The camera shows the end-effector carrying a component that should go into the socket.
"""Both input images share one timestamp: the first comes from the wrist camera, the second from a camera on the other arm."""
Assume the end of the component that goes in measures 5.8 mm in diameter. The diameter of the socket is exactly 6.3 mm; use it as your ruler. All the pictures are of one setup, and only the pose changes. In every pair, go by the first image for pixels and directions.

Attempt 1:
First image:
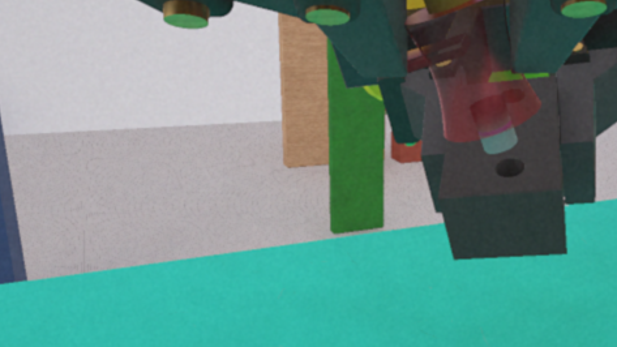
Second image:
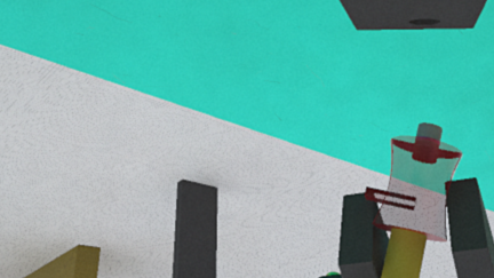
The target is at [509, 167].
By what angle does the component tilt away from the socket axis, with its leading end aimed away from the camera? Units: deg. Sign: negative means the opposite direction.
-17
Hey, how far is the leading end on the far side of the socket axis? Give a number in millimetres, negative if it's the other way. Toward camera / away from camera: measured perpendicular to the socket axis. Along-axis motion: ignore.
-19.4
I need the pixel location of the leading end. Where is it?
[501, 146]

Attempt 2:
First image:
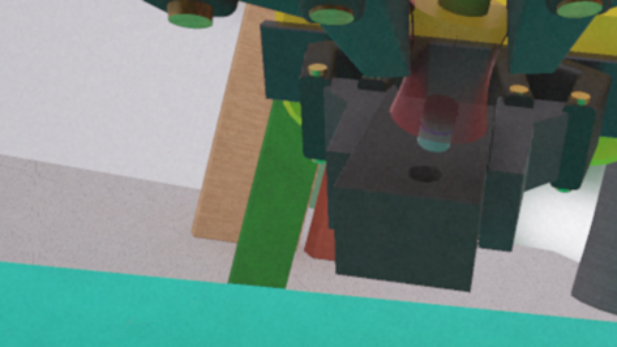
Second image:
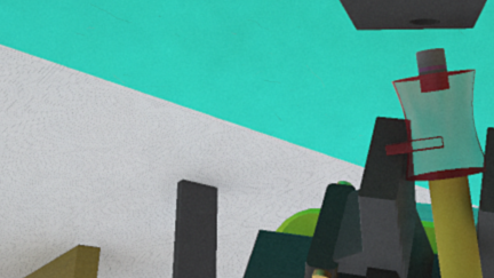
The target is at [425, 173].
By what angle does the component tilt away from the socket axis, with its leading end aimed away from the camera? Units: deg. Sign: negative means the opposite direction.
4
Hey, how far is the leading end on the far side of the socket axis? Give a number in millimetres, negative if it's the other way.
0.4
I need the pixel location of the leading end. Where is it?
[433, 143]

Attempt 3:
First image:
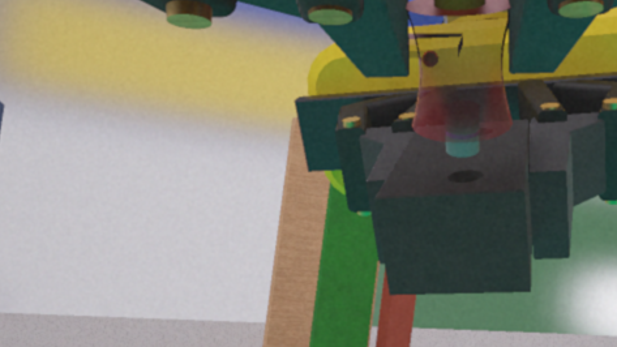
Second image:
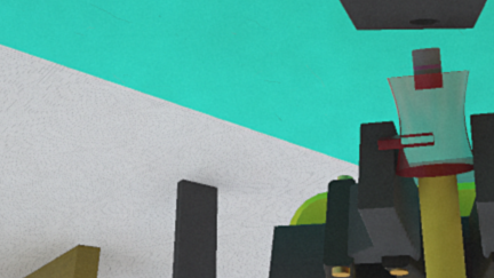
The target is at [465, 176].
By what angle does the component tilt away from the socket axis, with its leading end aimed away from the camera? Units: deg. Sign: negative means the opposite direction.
7
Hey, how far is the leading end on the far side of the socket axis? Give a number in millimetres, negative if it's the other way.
-1.4
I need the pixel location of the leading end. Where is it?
[462, 150]

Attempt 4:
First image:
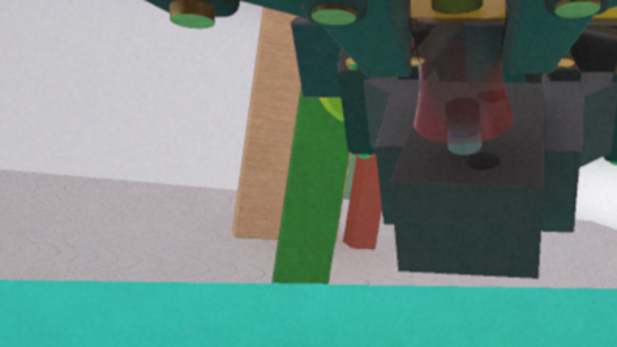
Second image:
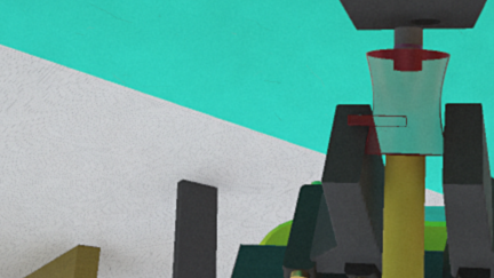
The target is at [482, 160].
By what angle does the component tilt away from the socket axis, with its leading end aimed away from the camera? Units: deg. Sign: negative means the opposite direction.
0
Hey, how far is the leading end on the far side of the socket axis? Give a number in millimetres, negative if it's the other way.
1.9
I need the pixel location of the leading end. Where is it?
[464, 147]

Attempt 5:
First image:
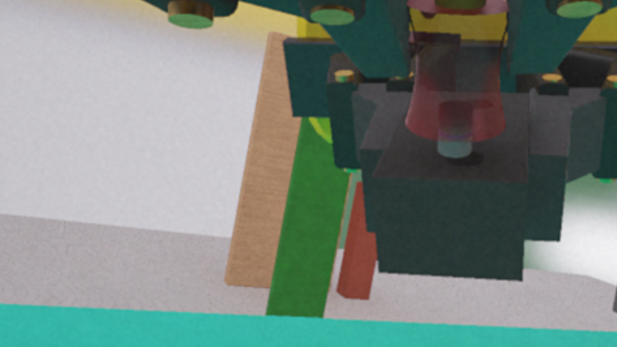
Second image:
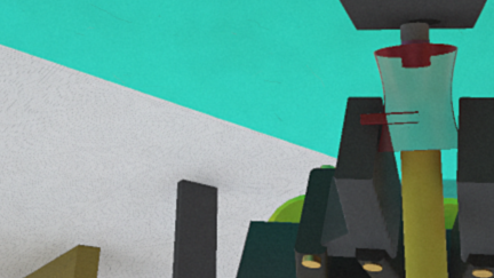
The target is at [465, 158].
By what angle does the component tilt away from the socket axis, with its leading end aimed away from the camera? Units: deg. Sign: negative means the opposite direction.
-1
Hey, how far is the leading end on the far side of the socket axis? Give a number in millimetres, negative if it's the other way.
1.2
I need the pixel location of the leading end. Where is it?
[454, 151]
